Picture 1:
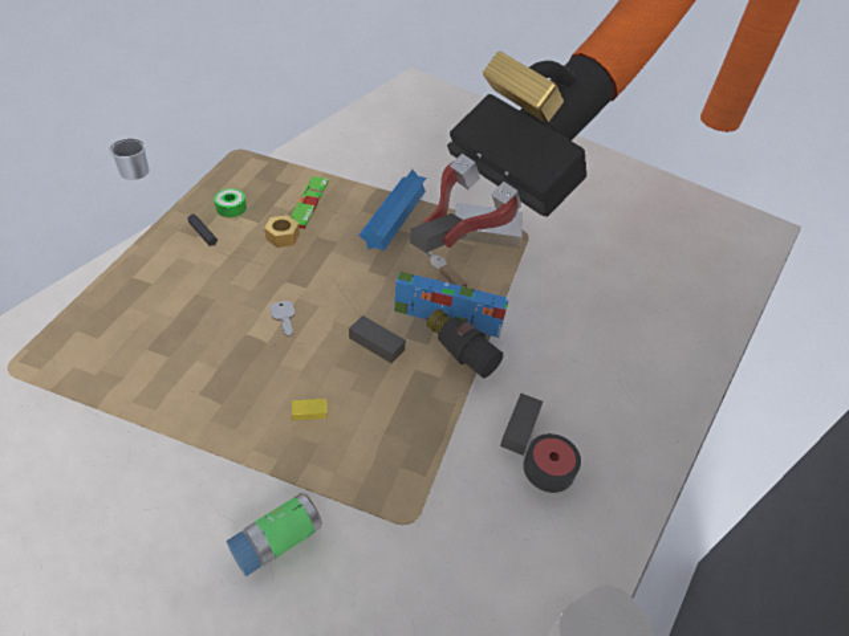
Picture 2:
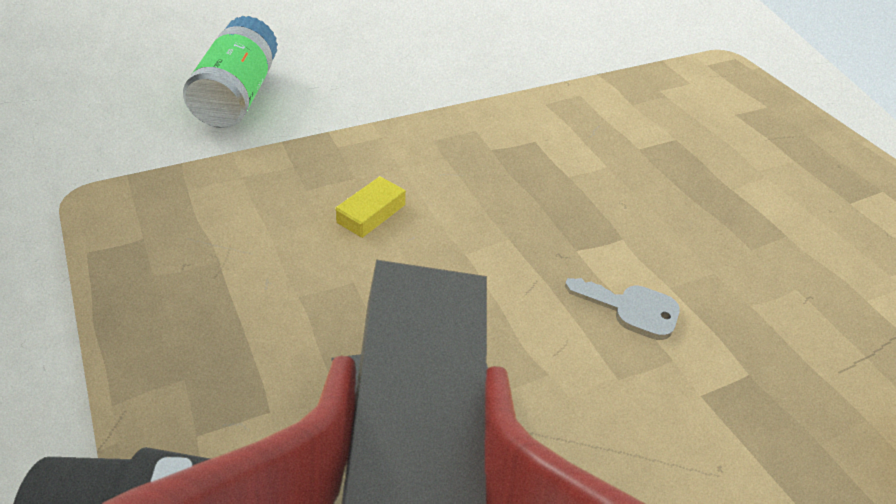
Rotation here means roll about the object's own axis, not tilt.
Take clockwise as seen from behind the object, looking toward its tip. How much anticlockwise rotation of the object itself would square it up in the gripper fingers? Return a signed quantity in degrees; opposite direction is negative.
+7
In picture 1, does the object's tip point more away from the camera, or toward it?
Toward
